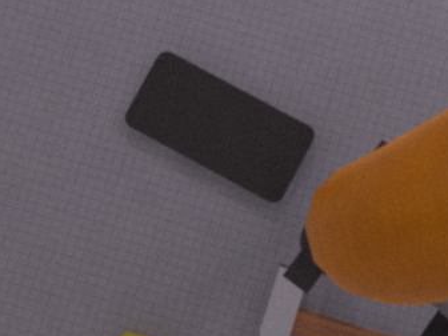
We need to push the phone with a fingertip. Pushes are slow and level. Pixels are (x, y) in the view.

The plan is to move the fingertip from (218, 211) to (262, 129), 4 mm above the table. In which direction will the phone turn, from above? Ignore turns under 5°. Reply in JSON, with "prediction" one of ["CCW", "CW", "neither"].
{"prediction": "CCW"}
